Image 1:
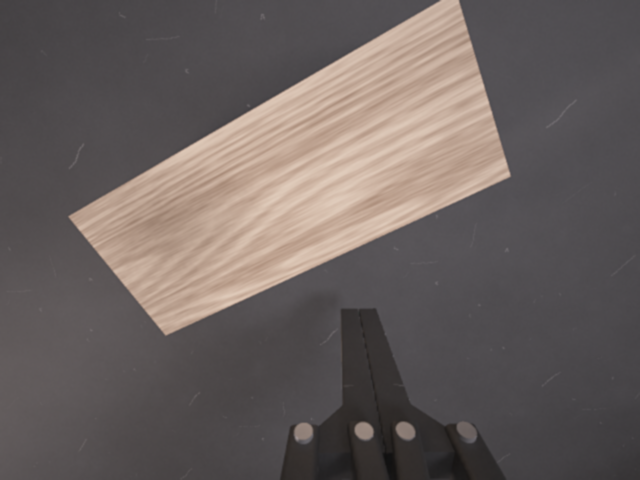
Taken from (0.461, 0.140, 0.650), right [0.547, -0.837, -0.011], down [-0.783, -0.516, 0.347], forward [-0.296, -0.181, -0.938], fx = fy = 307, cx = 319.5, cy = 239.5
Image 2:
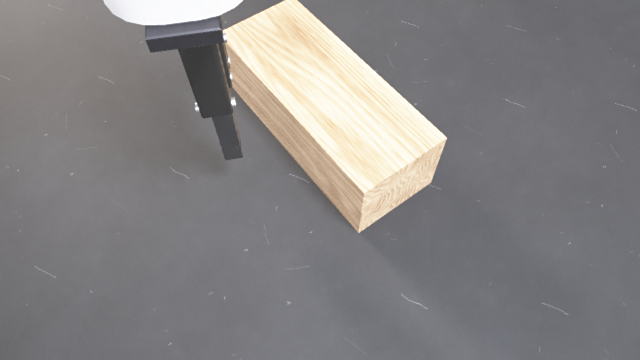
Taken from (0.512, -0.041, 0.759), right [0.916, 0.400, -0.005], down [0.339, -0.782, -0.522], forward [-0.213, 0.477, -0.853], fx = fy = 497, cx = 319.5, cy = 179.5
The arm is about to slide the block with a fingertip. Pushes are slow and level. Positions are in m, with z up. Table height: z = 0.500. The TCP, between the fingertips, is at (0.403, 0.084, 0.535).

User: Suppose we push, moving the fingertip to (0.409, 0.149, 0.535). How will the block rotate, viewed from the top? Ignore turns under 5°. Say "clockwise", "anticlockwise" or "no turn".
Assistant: clockwise
